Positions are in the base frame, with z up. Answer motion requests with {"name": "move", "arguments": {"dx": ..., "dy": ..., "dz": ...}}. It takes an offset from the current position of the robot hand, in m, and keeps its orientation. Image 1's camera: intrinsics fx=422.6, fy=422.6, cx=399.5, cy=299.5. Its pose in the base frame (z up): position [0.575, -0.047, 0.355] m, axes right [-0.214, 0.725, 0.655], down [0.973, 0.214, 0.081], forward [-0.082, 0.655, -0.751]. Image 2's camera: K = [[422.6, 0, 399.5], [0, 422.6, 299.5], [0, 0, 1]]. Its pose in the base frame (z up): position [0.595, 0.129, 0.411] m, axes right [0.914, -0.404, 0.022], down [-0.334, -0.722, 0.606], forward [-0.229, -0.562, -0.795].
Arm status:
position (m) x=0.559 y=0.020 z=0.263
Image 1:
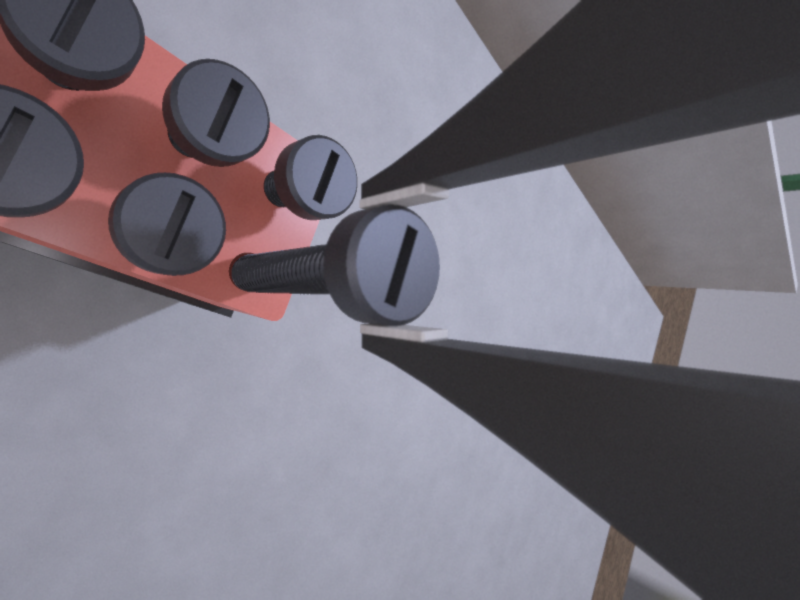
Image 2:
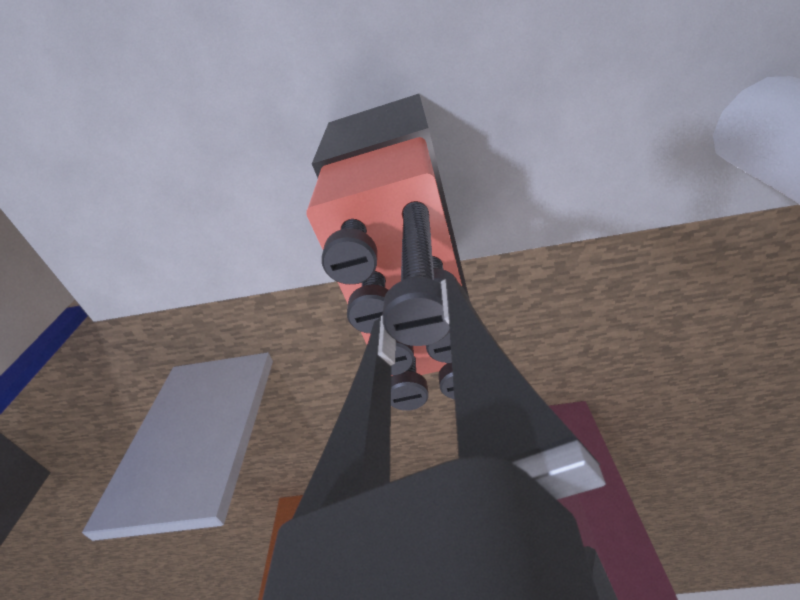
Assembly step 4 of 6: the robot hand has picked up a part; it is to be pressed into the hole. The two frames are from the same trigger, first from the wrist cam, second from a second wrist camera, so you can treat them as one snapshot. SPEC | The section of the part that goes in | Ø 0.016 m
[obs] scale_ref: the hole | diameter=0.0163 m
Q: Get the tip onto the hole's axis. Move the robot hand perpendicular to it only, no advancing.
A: {"name": "move", "arguments": {"dx": -0.001, "dy": 0.000, "dz": 0.000}}
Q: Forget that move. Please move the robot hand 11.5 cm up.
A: {"name": "move", "arguments": {"dx": 0.000, "dy": 0.000, "dz": 0.115}}
